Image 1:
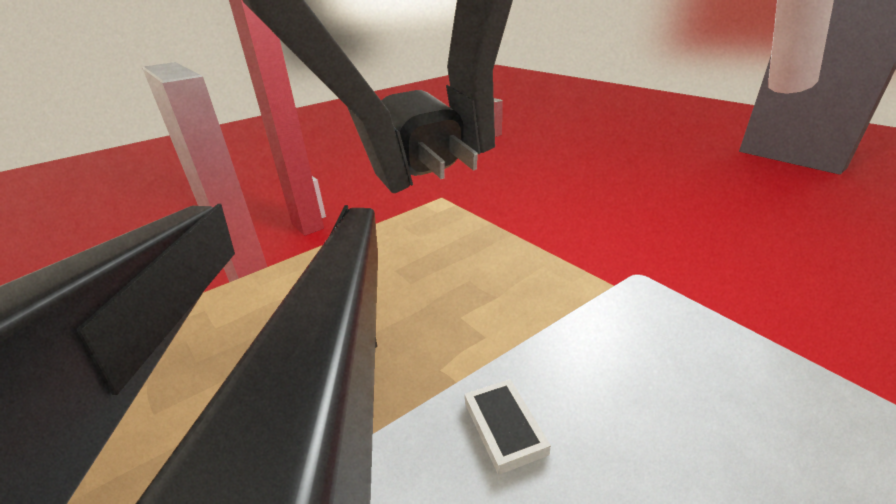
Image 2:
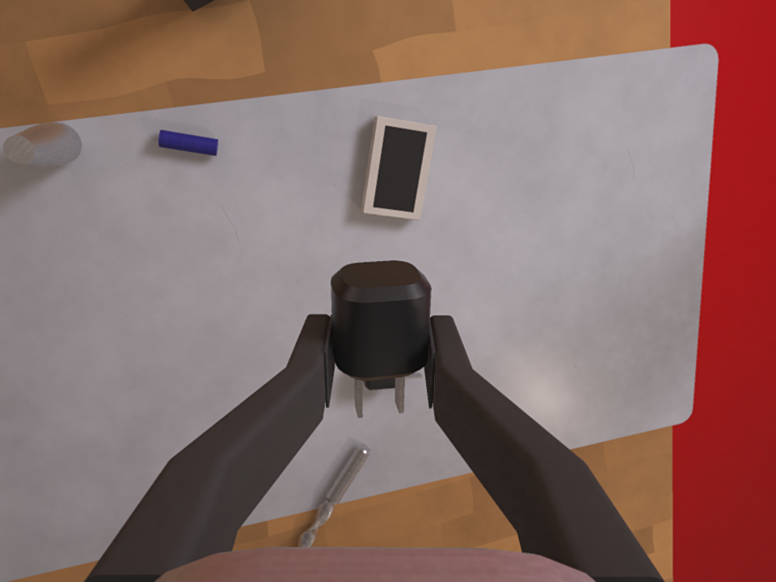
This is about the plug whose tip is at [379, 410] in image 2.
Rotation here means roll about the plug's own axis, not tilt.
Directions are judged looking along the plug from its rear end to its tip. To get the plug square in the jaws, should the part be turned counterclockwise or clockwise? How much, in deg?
11.1° clockwise
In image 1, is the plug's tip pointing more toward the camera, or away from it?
toward
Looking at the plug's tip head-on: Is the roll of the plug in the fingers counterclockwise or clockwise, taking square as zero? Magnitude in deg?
11.1° clockwise
